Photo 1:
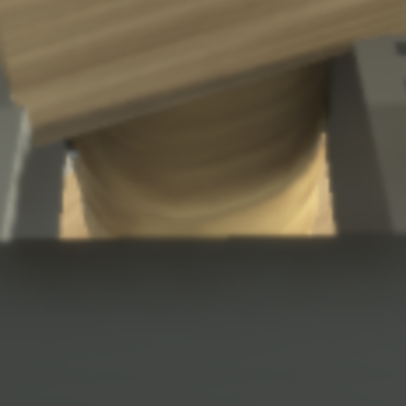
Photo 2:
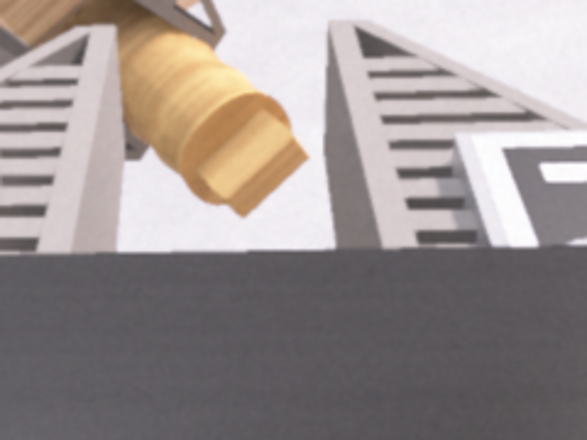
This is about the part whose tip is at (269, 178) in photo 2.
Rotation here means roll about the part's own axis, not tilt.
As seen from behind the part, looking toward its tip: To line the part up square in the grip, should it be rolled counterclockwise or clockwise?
Clockwise
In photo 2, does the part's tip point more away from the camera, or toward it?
Toward
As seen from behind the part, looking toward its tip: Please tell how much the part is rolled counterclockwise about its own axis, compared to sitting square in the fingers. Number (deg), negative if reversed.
17
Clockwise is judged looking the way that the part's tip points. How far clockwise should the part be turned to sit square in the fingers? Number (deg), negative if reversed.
17
